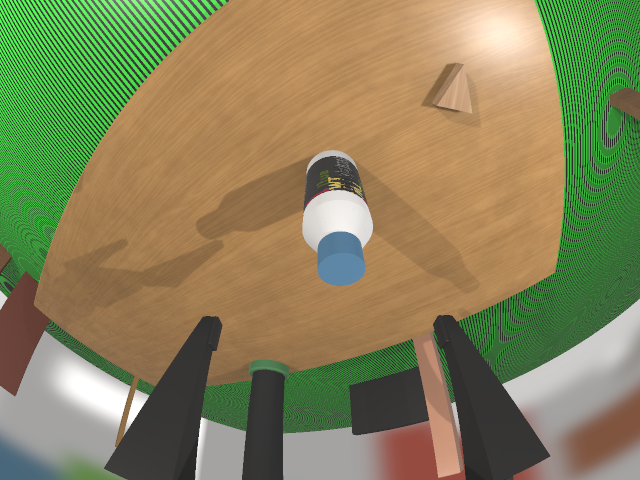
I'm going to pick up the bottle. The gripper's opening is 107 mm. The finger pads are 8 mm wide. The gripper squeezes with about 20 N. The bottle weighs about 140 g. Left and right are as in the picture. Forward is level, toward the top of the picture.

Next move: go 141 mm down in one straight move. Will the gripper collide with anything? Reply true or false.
true
